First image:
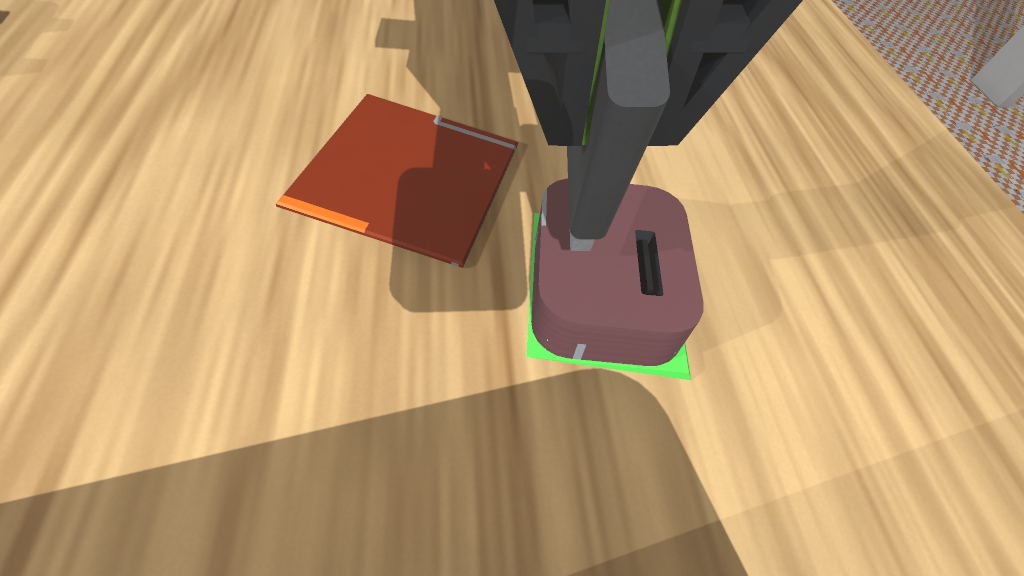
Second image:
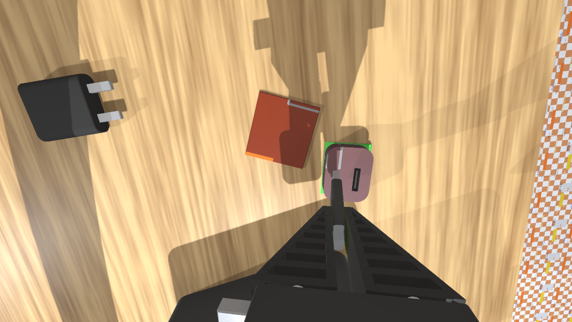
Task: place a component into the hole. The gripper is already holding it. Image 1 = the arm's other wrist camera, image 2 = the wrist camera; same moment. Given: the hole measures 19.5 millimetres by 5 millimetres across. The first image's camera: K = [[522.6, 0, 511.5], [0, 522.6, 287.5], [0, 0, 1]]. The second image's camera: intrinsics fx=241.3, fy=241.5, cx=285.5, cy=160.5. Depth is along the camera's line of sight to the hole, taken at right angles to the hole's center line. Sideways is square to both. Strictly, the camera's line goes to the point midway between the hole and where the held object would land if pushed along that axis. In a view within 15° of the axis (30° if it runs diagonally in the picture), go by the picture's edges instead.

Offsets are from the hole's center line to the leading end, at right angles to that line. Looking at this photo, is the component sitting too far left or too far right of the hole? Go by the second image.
It's sitting too far left.
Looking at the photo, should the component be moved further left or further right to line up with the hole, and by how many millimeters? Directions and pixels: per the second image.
Further right, 14.3 mm
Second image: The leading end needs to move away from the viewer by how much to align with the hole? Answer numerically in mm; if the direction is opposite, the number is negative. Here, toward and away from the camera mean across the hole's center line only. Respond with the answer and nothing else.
11.8
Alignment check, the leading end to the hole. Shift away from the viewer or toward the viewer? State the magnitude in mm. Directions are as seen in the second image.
11.8 mm away
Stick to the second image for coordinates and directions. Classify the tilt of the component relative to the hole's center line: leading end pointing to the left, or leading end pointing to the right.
Right
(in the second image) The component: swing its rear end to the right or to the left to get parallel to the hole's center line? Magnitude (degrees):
13 deg right
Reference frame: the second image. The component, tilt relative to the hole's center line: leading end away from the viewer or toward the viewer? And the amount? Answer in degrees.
16 deg toward
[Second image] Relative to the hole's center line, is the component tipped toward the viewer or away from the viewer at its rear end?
Away
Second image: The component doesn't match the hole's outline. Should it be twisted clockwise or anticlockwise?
clockwise
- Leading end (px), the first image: (578, 210)
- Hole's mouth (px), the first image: (648, 261)
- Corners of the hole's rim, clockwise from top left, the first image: (634, 229), (655, 231), (663, 296), (641, 294)
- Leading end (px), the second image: (335, 180)
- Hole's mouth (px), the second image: (356, 179)
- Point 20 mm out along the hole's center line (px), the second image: (362, 188)
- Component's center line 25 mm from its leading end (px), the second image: (336, 203)
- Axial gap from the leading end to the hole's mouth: 11.5 mm
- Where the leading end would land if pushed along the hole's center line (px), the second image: (333, 175)
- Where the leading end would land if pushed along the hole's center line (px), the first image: (569, 245)
